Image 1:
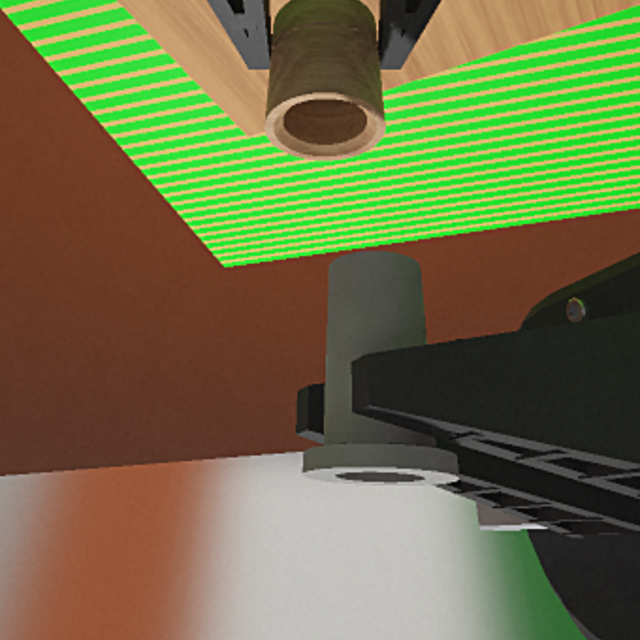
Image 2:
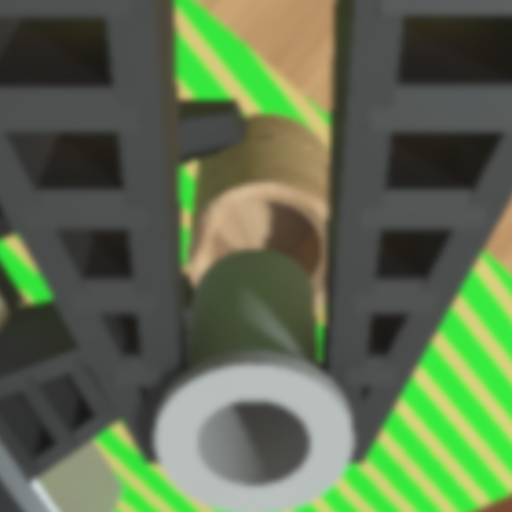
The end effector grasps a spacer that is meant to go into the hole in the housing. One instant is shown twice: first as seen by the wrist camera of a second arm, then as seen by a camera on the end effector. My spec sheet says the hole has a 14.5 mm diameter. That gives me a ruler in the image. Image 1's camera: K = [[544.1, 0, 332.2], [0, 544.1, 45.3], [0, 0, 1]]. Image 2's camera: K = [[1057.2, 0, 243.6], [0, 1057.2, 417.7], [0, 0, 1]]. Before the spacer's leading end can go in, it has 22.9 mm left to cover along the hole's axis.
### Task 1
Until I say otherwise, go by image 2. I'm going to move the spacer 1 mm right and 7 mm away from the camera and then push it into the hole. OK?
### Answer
Not yet. Swing the spacer's tail end 2° towards the camera, pivoting on its tip. Then make that move, and guide it straight in.
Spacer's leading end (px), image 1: (374, 269)
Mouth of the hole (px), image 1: (325, 129)
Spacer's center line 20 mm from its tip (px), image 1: (379, 441)
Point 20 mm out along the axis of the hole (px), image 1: (325, 246)
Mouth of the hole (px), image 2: (266, 257)
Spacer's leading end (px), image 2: (254, 302)
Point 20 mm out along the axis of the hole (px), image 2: (268, 342)
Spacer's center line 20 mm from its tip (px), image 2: (254, 420)
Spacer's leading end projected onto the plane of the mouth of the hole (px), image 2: (254, 207)
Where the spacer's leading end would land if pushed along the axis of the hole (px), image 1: (366, 133)
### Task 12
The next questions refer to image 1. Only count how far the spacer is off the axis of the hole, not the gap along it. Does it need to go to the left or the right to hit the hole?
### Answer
left
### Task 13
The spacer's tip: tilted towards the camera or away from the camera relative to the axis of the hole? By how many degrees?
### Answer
Away, 1°
